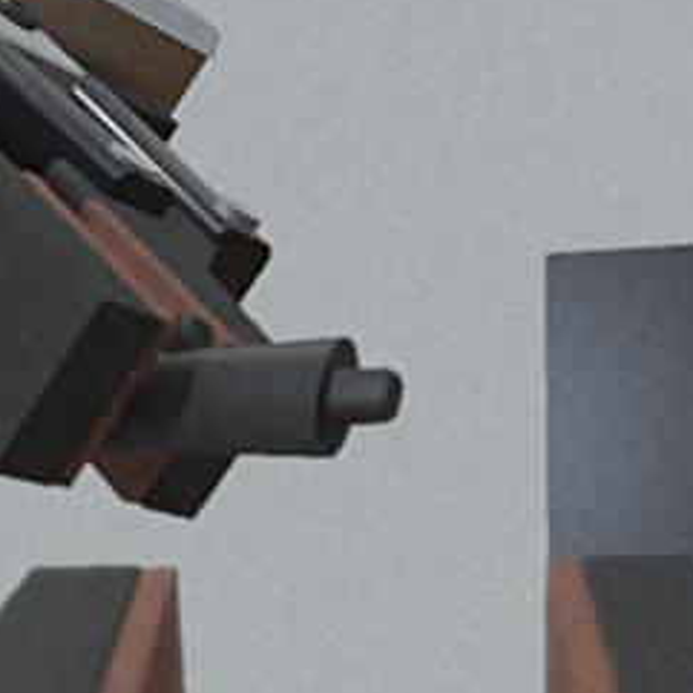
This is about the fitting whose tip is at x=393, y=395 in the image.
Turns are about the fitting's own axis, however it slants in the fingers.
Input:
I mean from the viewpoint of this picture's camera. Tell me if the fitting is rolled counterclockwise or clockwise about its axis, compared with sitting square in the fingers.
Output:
Clockwise
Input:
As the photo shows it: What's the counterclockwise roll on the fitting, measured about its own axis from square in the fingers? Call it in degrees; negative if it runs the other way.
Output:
-13
